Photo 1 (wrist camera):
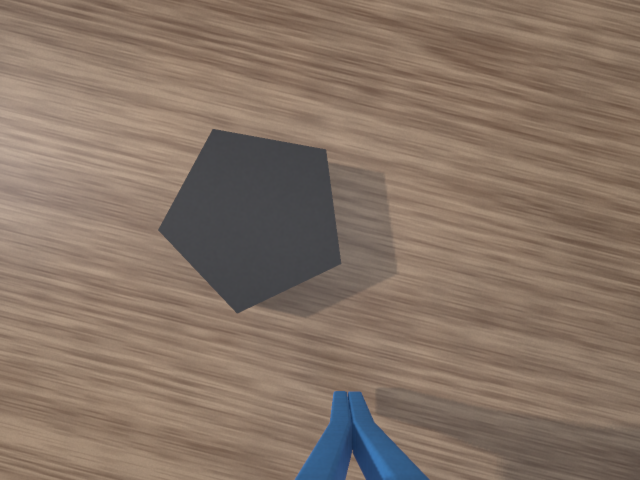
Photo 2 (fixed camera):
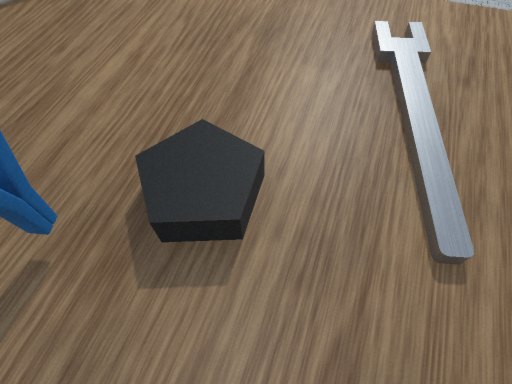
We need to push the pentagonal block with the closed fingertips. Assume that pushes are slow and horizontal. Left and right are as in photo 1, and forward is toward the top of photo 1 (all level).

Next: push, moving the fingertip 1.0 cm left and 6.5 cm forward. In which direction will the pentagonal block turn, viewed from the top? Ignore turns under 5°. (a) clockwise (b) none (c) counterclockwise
c
